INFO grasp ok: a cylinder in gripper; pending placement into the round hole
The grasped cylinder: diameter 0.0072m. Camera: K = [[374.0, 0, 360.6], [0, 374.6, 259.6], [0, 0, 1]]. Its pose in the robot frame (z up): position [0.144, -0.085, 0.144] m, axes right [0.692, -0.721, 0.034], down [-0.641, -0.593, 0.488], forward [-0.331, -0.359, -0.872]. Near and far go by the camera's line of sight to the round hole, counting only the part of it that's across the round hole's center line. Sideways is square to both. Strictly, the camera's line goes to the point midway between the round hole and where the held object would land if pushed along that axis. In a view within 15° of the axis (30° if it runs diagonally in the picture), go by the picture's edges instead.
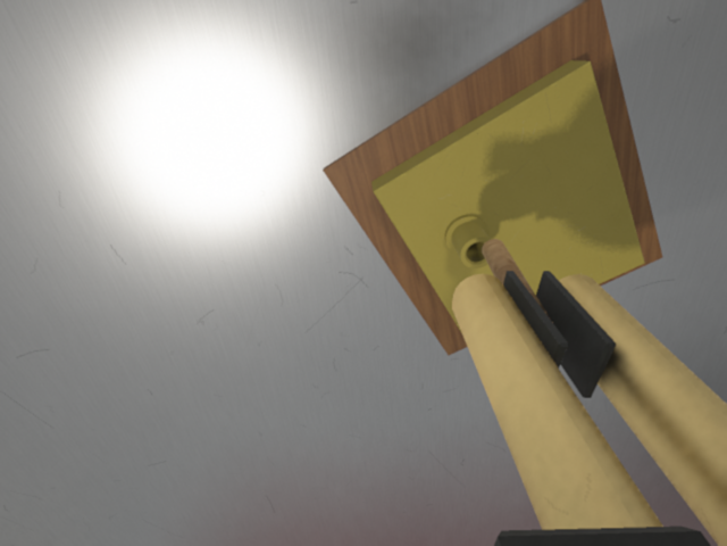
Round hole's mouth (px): (478, 253)
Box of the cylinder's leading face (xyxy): [481, 239, 504, 258]
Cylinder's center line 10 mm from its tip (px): (502, 265)
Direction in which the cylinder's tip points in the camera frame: [0.02, -0.52, 0.85]
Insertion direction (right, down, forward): [-0.03, -0.49, 0.87]
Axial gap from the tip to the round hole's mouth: 6 mm
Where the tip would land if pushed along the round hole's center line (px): (487, 240)
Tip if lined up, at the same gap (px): (483, 261)

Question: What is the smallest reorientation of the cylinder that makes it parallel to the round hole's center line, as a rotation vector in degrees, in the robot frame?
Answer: [1, 4, 0]

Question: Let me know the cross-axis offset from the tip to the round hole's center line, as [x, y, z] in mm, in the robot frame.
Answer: [-5.1, -1.6, 0.0]

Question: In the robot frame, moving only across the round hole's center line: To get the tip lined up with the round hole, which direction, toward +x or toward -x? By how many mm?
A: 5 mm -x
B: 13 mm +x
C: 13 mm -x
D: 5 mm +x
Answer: A

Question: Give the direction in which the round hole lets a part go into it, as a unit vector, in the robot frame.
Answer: [0.00, 0.00, -1.00]

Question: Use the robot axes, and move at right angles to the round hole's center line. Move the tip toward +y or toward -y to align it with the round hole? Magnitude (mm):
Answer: -y, 2 mm

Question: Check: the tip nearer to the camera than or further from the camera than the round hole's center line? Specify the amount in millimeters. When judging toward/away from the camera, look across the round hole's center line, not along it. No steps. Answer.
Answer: Nearer, 2 mm

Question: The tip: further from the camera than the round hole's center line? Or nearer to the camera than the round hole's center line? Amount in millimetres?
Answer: Nearer, 2 mm

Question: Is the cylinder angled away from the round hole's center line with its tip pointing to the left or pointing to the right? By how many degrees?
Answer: Right, 4°
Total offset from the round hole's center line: 5 mm
